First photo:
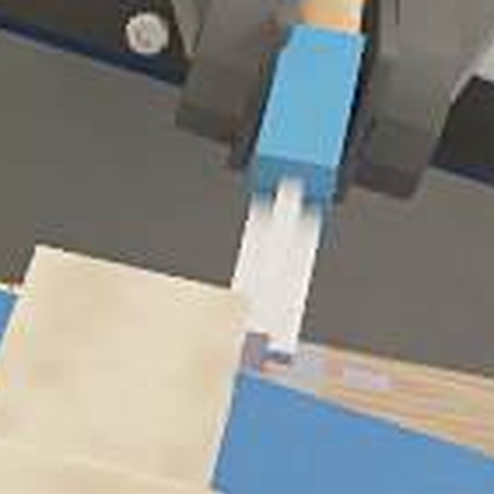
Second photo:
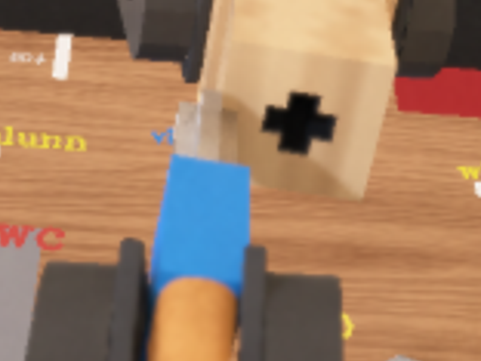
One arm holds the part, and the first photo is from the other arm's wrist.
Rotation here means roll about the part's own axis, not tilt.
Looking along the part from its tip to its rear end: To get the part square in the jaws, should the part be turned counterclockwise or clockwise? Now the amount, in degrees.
Clockwise, 9°
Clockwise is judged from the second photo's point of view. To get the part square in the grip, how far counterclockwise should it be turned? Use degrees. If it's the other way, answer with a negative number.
9
